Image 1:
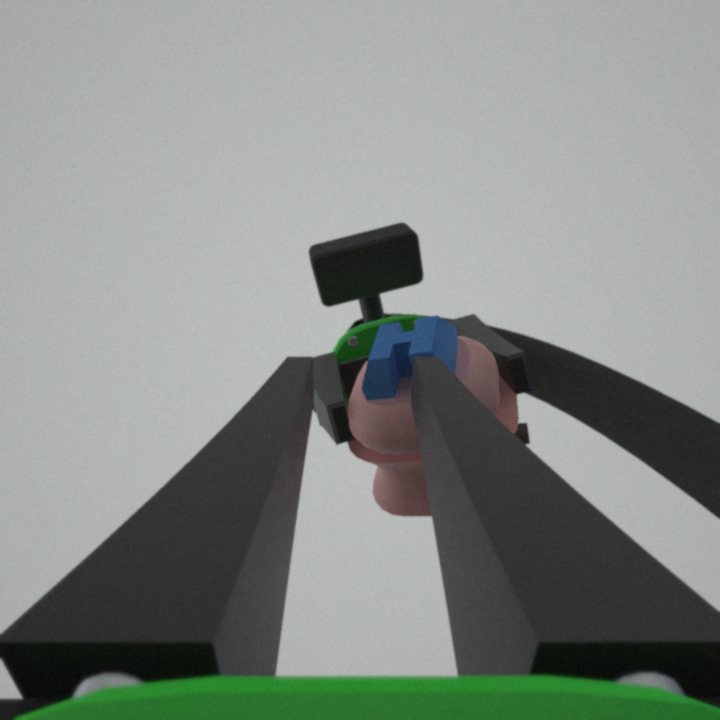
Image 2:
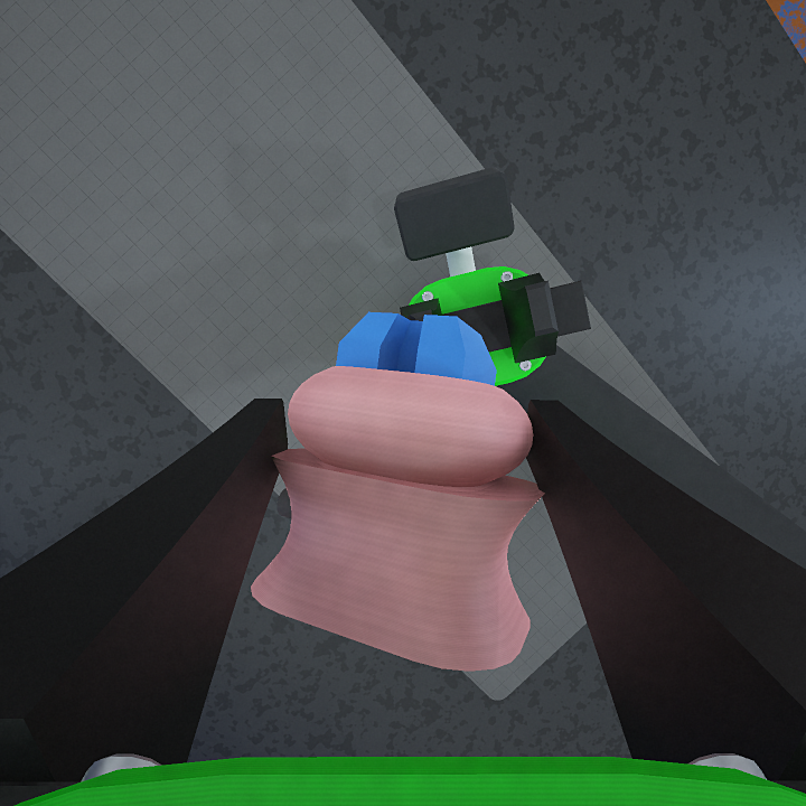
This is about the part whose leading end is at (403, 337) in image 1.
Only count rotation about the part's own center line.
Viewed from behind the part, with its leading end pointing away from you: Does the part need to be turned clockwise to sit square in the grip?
Yes
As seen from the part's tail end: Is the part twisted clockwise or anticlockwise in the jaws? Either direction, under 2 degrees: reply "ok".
Anticlockwise
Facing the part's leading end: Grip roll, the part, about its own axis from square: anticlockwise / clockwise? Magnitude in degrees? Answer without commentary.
24 degrees clockwise
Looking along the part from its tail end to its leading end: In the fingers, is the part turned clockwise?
No
